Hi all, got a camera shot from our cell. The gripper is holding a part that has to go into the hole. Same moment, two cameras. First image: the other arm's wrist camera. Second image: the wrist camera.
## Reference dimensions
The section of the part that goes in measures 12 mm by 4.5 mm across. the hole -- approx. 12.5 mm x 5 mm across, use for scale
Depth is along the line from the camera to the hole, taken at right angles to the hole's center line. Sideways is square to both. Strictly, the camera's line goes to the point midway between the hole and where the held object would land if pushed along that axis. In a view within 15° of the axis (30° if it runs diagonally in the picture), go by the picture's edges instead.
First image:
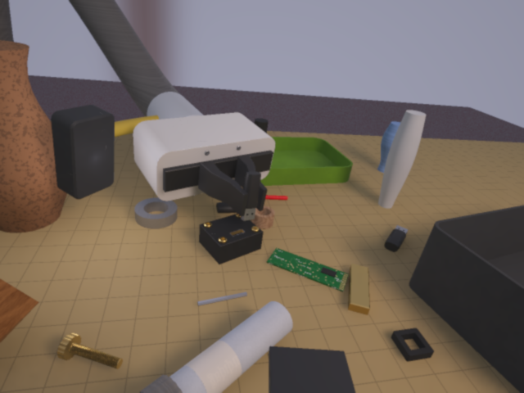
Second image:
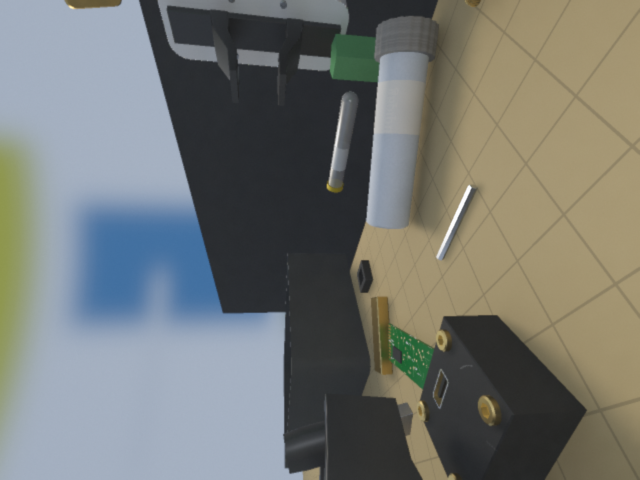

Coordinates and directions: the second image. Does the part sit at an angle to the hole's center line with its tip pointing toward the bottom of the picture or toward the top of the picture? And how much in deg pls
up, 10 deg

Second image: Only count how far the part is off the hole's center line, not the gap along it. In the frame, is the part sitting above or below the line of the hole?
Below

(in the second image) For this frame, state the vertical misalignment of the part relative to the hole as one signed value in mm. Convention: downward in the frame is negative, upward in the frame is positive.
-8.4 mm

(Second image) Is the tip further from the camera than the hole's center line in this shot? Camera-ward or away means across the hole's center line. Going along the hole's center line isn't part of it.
yes

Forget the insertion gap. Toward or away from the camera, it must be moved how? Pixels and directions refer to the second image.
Toward the camera

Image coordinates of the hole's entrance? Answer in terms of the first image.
x=237, y=232

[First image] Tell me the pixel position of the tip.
x=247, y=219

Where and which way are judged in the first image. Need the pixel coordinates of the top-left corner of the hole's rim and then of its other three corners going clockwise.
x=229, y=233, x=241, y=229, x=244, y=232, x=232, y=236

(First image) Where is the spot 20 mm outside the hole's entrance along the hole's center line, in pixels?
x=239, y=213

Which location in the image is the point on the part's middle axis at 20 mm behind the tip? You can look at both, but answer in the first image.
x=250, y=198

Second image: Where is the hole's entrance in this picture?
x=440, y=388

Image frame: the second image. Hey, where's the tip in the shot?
x=409, y=418

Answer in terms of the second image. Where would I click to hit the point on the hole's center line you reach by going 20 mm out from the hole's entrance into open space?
x=383, y=392

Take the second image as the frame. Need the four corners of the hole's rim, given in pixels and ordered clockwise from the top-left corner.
x=441, y=369, x=448, y=381, x=439, y=408, x=433, y=395

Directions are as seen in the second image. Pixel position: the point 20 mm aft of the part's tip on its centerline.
x=354, y=434

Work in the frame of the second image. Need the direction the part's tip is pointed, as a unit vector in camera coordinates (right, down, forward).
[0.97, -0.16, 0.19]

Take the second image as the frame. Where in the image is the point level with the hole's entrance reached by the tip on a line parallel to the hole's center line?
x=435, y=416

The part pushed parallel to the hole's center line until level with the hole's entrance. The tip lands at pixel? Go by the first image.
x=246, y=228

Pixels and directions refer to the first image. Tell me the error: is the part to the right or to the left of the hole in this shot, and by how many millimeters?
To the right, 7.9 millimeters
